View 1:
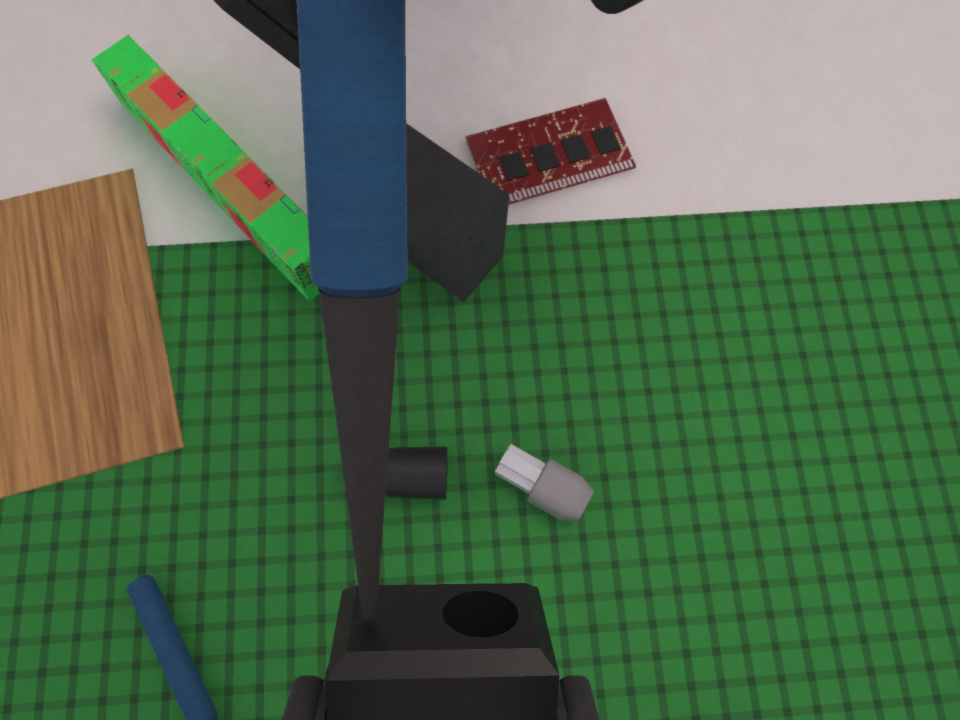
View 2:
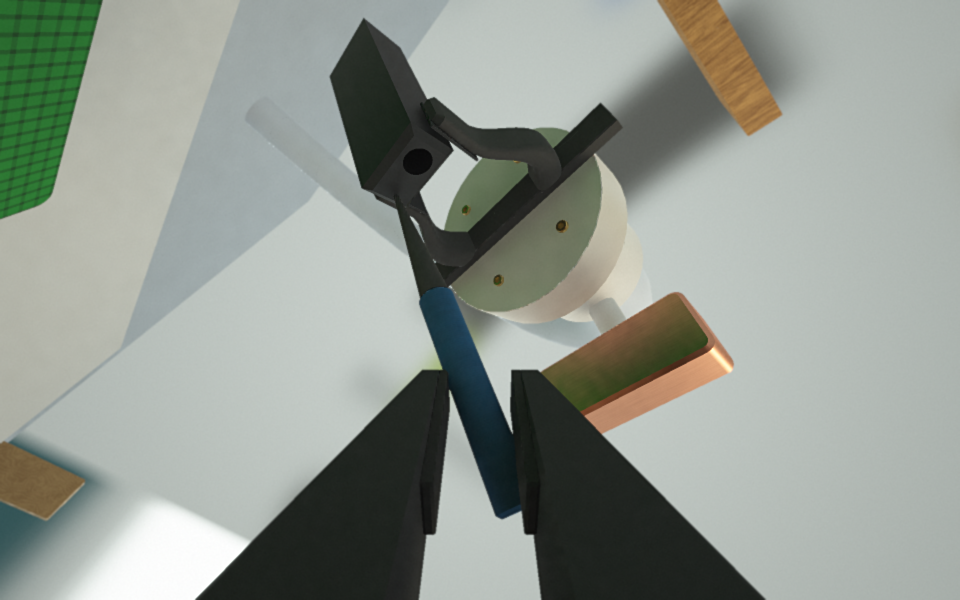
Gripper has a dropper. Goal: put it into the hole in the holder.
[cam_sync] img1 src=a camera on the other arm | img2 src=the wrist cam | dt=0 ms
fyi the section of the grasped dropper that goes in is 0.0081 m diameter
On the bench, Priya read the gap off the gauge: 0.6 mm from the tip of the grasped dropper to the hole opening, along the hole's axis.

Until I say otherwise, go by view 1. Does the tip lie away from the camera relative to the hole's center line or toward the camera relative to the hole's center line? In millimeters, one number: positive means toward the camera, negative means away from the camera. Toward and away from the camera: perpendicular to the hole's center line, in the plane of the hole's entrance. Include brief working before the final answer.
View 1: tip at (369, 615), hole at (480, 613)
View 2: tip at (396, 196), hole at (417, 162)
Let g be the gap along the axis, d the offset away from view 1's camera, and s the offset to the right in view 1
s ≈ -13.1 mm
In view 1 it looks -0.8 mm out along the axis: 0.82 g + 0.58 d + 0.05 s = -0.8
In view 2 it looks 6.7 mm out along the axis: 0.61 g - 0.67 d - 0.42 s = 6.7
Solving: g = 0.7 mm, d = -1.2 mm
Answer: 1.2
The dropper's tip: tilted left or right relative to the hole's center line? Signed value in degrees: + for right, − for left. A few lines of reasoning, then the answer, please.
Tip at (369, 615)
50 mm back along its center line: (356, 179)
If it were straight, that would be at (362, 177)
The difference has a component of 4.1 px left
At about 10.45 px/mm, that's 4.1 / 10.45 = 0.4 mm
Its tail end leans asin(0.4 / 50) = 0° that way
Answer: 0
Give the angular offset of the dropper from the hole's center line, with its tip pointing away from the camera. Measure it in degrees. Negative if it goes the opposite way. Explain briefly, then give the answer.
If it were straight, the dropper would be seen about 55° from end-on
It's seen about 52° from end-on
Its tail end leans 55 - 52 = 3° toward the camera, so its tip points away from the camera
Answer: 3
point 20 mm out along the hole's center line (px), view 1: (485, 459)
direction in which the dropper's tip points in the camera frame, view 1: [-0.02, 0.94, 0.33]
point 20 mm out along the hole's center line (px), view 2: (436, 206)
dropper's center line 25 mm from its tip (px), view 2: (419, 255)
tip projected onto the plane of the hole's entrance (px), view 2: (395, 194)
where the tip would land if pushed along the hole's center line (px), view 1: (369, 620)
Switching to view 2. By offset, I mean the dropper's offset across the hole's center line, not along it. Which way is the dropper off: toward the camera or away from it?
Away from the camera, 8.6 mm.
